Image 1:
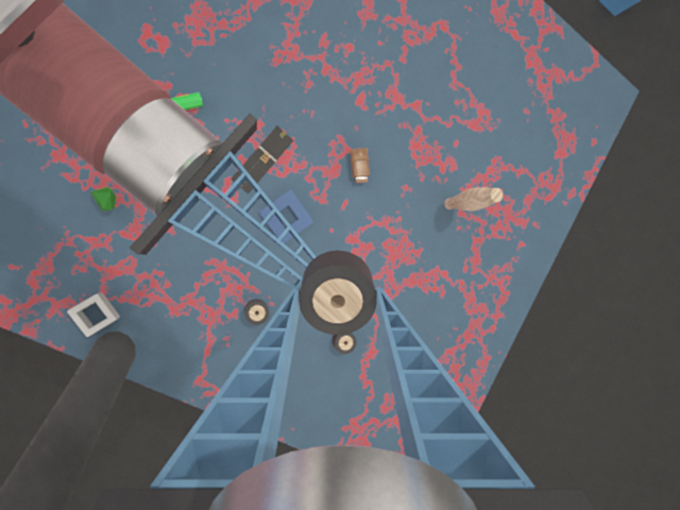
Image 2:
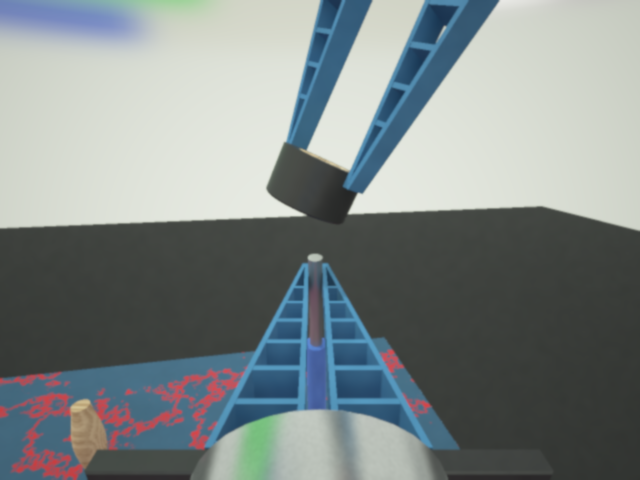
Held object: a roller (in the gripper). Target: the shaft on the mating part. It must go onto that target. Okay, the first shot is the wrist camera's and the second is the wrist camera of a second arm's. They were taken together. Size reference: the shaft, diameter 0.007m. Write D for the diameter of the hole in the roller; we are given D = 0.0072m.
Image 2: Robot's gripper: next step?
Tilt the roller's back end 25 deg to the left and 11 deg toward the viewer, pivoting on its leading end. Move the roller 4.1 mm to the right and 1.0 mm away from the viewer. Then guide it straight on.
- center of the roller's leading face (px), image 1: (337, 282)
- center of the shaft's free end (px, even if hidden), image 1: (328, 290)
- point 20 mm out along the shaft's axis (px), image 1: (332, 290)
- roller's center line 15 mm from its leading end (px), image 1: (337, 295)
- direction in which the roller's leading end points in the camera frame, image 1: [0.00, -0.38, 0.92]
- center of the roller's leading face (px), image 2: (304, 205)
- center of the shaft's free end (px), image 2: (315, 257)
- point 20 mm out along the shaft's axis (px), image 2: (314, 218)
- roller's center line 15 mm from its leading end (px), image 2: (319, 173)
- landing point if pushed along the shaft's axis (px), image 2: (306, 258)
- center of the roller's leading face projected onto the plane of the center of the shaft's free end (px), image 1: (331, 284)
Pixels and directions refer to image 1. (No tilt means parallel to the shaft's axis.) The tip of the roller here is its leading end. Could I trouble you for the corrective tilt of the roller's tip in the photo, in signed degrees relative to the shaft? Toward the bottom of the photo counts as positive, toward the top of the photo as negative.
+26°
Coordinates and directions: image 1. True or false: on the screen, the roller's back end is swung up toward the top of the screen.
False
